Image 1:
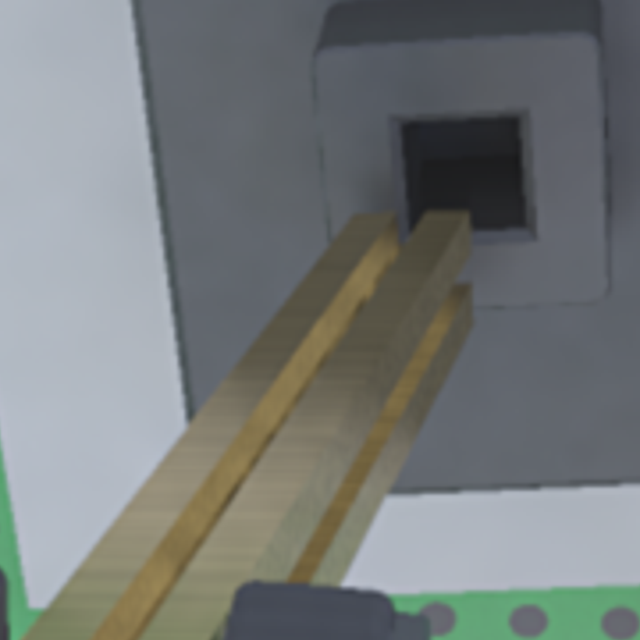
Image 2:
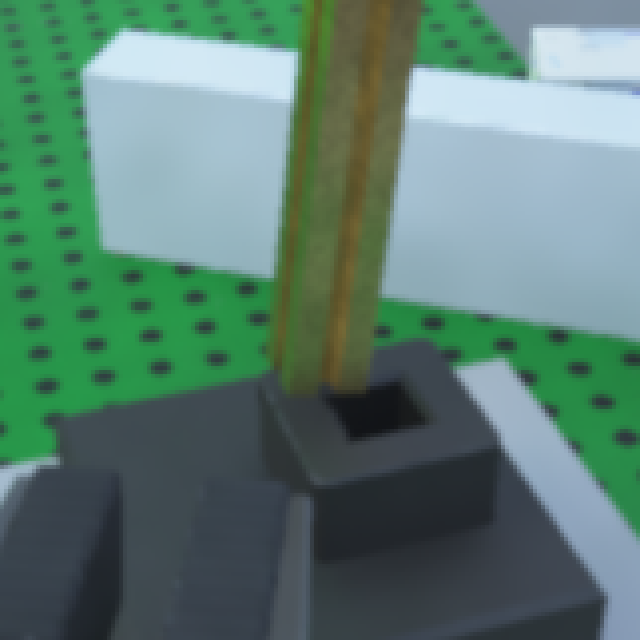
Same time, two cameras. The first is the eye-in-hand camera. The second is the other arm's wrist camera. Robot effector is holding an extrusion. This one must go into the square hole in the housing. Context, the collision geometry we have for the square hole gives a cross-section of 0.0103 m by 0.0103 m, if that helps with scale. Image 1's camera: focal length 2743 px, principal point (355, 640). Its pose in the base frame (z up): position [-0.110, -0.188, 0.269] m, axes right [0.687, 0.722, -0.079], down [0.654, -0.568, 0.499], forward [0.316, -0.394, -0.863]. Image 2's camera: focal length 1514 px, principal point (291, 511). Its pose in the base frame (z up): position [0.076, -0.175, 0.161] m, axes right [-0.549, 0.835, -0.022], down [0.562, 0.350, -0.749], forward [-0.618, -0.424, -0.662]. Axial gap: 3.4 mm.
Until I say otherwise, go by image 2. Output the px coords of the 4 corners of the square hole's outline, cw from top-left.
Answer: (324, 390), (400, 373), (430, 420), (352, 437)
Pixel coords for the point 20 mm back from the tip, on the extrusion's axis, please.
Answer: (333, 225)
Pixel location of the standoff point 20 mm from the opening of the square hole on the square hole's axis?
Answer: (379, 268)
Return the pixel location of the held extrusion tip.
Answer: (314, 373)
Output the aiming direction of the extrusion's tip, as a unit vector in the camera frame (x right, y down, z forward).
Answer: [-0.10, 0.82, 0.56]
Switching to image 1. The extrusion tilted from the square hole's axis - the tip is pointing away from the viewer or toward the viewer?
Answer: Away
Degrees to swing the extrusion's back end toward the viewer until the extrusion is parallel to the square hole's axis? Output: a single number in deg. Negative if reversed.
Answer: -7.9
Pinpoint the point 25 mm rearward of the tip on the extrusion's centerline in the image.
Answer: (366, 344)
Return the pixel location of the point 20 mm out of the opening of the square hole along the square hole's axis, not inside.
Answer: (452, 268)
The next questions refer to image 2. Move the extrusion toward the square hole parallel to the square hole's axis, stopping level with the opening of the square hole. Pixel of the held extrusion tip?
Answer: (315, 395)
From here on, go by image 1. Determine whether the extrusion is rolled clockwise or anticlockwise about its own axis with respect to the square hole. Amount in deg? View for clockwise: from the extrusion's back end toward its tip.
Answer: 1.0 degrees clockwise
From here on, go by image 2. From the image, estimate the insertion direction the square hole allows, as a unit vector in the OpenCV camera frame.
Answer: [0.02, 0.75, 0.66]
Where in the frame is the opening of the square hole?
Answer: (376, 404)
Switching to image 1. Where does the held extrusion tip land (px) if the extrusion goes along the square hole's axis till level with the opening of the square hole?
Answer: (416, 254)
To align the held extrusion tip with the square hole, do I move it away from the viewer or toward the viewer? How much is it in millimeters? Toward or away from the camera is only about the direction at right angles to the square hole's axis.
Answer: 7.4 mm toward
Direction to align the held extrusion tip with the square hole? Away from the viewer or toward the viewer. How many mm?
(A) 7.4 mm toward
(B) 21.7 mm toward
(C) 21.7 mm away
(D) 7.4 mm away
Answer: A
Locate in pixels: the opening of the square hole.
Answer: (463, 179)
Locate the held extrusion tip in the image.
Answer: (414, 269)
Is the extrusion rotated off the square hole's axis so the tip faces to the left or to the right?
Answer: Right
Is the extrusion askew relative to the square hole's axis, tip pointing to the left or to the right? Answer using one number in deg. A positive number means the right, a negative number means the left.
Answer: 6.2
